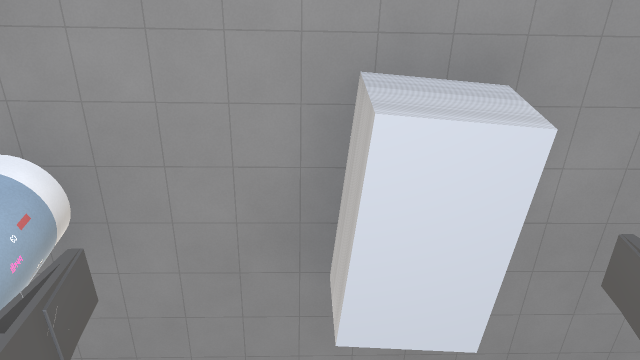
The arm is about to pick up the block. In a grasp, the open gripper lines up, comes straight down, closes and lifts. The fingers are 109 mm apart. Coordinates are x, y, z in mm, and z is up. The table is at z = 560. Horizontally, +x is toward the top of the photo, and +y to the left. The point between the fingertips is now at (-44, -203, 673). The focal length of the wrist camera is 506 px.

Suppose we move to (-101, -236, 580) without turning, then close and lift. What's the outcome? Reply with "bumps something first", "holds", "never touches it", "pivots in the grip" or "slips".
holds

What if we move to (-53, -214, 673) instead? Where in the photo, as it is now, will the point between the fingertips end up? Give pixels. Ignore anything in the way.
(400, 299)
